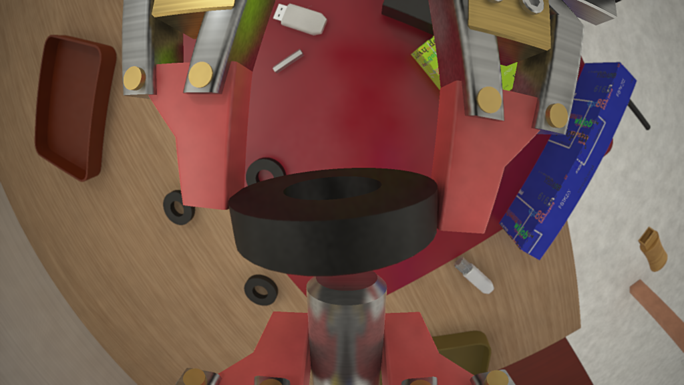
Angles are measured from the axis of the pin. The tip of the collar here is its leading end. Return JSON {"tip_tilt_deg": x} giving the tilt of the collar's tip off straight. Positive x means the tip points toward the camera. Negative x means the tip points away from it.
{"tip_tilt_deg": -4}

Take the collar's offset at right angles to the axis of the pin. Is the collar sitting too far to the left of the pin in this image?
Yes

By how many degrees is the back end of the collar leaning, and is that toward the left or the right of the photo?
4°, toward the left.

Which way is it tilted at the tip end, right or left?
right

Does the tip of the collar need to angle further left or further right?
Further left
